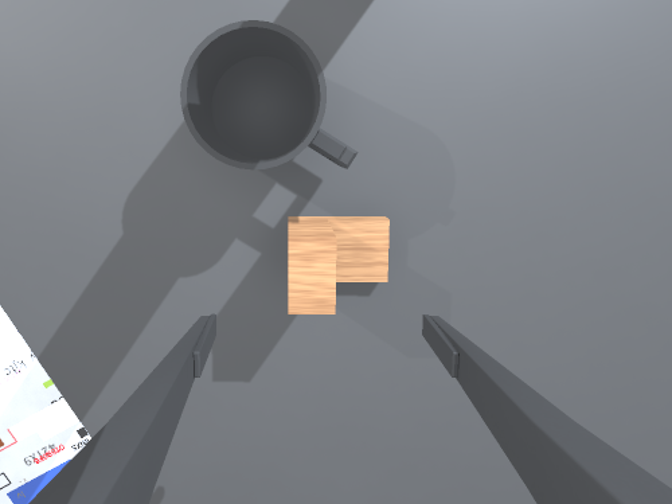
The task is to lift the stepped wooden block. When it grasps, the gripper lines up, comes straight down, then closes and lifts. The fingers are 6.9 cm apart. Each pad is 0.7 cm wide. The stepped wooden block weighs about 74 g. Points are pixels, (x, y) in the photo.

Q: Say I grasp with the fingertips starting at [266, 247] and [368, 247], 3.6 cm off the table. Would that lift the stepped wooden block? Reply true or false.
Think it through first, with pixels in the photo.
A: Way in: clear.
The fingers overlap it by 3.5 cm from their tips.
Width at the pads: 2.8 cm
Once gripped, the pads press on it head-on.
Weight: about 74 g
Center of mass: [321, 256], 1.3 cm horizontally from the middle of where it's gripped
The pads can hold that.
Answer: true
